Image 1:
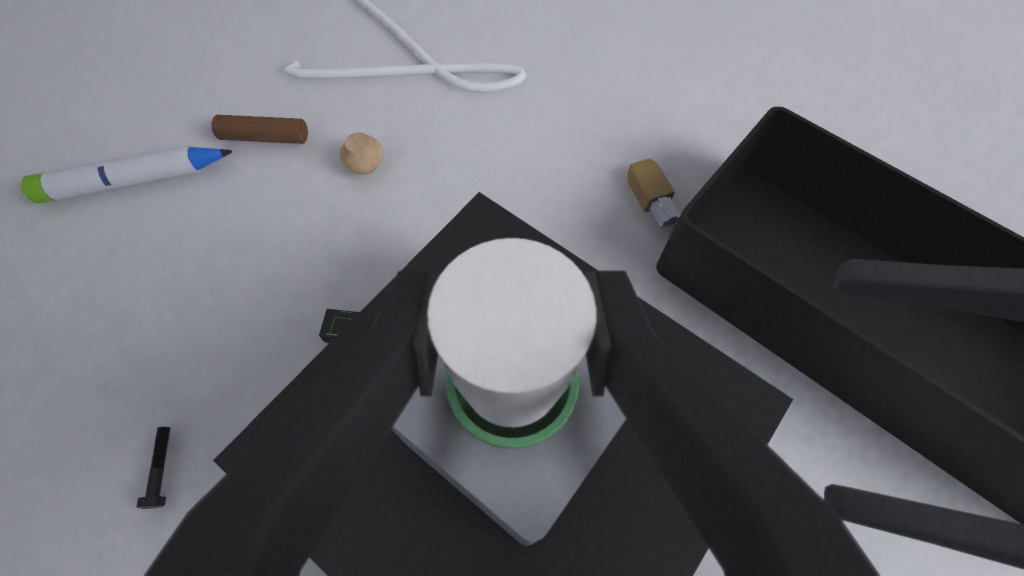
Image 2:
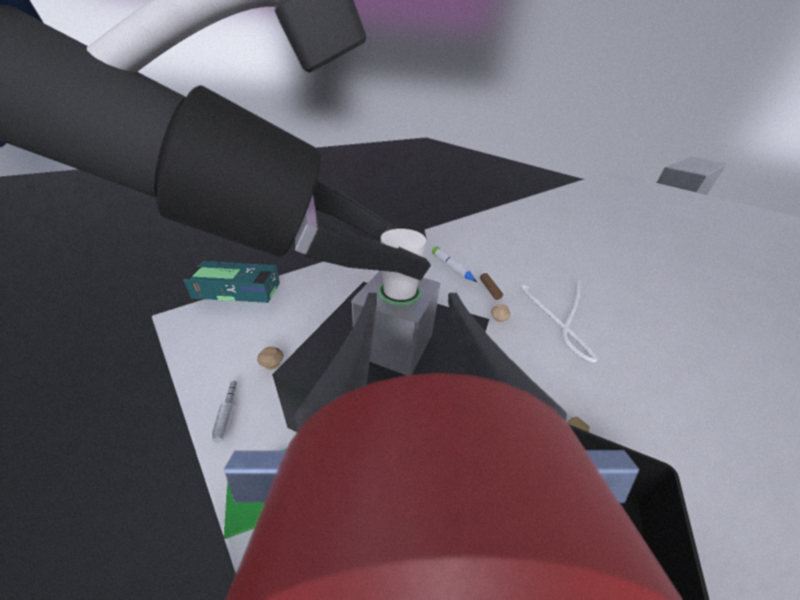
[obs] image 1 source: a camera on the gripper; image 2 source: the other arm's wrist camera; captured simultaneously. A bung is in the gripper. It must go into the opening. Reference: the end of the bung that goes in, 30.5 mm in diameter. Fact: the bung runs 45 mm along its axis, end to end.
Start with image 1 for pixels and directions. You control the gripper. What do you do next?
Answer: It's lined up and straight, so guide it straight in.
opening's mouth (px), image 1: [512, 379]
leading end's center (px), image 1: [512, 378]
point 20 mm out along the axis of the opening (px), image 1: [512, 354]
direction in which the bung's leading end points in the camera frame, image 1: [0.00, 0.44, 0.90]
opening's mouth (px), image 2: [399, 290]
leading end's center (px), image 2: [399, 289]
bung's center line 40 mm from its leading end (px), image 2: [403, 244]
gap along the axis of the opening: 0.1 mm
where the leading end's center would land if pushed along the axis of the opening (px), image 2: [399, 290]
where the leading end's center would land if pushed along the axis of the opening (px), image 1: [512, 378]

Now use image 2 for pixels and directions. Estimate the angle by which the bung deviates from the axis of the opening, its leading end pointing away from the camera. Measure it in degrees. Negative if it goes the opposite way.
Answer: 0

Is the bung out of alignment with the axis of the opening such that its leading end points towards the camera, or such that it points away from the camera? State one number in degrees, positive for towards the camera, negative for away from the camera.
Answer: 0
